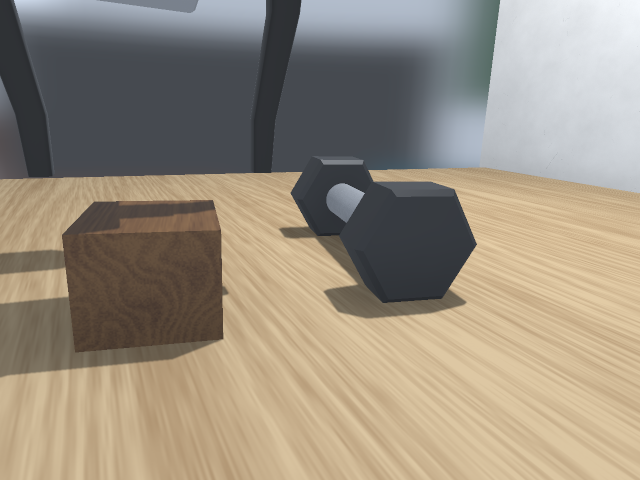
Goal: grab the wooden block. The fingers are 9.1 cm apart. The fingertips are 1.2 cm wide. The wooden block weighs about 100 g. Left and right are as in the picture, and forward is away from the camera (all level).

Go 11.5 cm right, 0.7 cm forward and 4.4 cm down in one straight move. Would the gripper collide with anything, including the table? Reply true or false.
true
